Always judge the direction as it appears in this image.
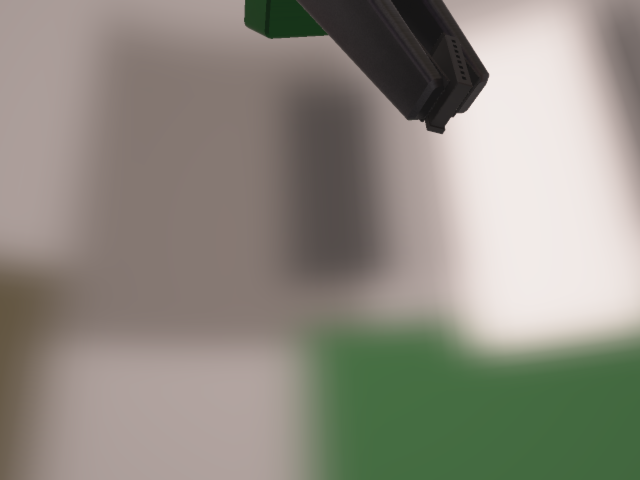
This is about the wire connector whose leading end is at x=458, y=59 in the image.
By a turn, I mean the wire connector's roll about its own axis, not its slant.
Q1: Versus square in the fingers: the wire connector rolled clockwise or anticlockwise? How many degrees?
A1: Clockwise, 27°
